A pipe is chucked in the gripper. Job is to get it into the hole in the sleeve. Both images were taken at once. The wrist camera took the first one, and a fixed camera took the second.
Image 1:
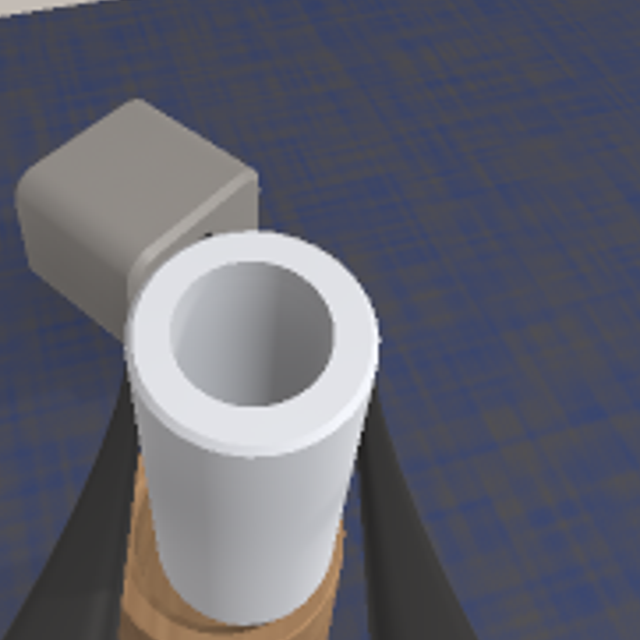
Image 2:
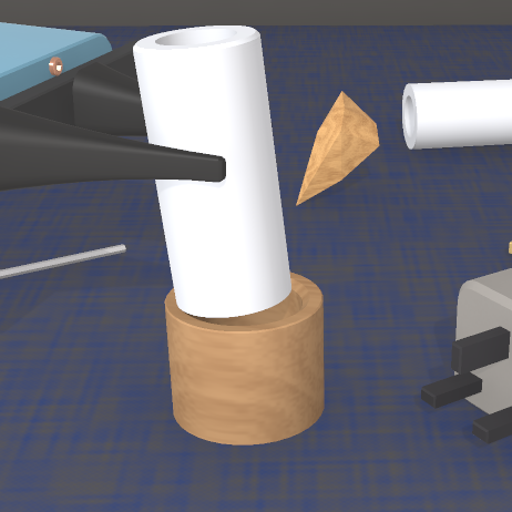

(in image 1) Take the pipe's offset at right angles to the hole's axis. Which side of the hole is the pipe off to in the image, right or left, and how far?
Right, 4.0 mm
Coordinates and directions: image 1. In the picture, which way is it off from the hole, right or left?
right
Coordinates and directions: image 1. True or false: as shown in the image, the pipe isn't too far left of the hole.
True
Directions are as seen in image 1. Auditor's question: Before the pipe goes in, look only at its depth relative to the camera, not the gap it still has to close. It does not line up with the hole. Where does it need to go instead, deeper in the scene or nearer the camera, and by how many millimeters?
Deeper in the scene, 1.4 mm
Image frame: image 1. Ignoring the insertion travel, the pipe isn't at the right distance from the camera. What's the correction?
Move it farther from the camera.
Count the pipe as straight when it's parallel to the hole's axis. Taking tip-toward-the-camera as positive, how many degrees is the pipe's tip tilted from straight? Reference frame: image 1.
-6 degrees
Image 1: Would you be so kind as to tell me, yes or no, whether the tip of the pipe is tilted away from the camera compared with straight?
Yes
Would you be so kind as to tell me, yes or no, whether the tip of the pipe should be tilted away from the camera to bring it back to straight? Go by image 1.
No
